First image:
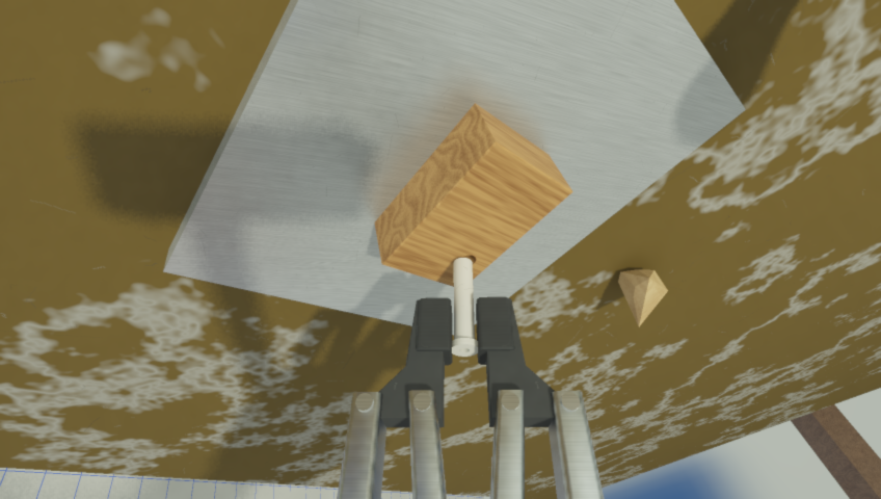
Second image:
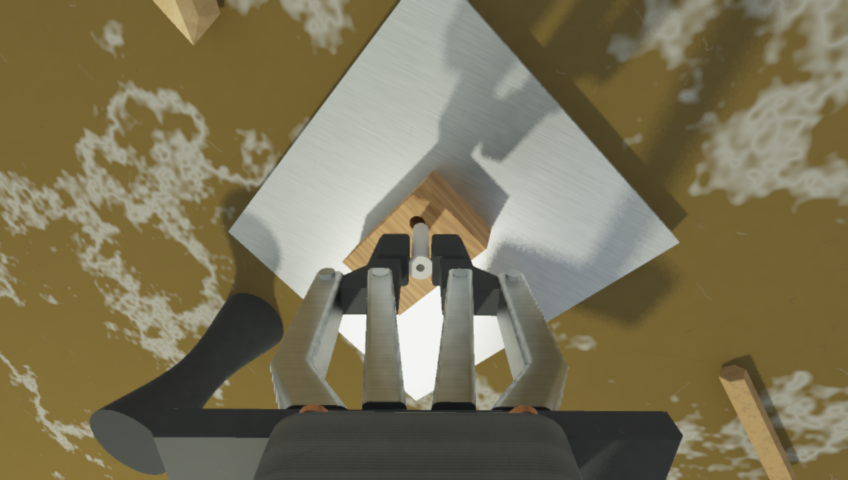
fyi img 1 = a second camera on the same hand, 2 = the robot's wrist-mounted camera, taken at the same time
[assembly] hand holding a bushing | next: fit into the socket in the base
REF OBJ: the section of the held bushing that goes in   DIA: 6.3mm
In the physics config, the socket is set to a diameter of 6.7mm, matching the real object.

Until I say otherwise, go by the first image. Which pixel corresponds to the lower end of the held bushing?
(462, 263)
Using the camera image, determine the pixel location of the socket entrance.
(466, 261)
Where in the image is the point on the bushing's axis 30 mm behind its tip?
(464, 344)
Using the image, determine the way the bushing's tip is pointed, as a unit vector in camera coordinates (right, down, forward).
[0.01, -0.79, 0.62]
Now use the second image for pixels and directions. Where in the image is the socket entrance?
(417, 223)
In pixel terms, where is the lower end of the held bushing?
(420, 230)
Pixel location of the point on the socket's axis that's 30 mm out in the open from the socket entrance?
(394, 258)
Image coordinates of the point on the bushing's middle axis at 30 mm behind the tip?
(420, 265)
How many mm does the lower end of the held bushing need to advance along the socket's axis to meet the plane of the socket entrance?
1.8 mm
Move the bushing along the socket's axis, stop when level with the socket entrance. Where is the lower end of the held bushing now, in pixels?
(421, 228)
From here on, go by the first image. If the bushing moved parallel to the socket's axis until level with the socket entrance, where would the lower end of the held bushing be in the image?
(461, 259)
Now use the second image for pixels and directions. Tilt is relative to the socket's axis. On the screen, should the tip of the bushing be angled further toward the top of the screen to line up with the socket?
Yes
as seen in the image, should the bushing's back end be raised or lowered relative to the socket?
it should be lowered.
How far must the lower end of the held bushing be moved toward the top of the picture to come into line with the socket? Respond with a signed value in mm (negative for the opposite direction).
2.0
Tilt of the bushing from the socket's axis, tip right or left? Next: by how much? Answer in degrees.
Left, 14 deg
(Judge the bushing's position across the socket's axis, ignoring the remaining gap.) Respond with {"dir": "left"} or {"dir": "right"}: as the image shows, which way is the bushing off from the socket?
{"dir": "right"}
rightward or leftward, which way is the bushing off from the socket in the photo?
rightward
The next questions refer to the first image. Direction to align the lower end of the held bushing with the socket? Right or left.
Right
